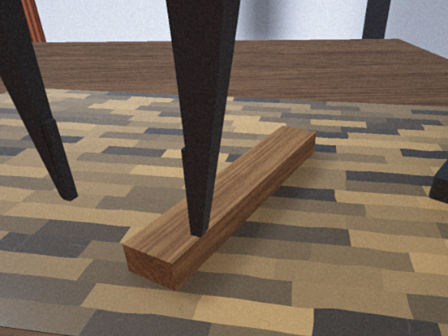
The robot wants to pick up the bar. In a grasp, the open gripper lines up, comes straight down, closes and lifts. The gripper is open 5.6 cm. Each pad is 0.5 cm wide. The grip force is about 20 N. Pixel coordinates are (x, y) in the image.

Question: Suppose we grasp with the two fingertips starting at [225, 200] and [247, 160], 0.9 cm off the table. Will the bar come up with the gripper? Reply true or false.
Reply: false
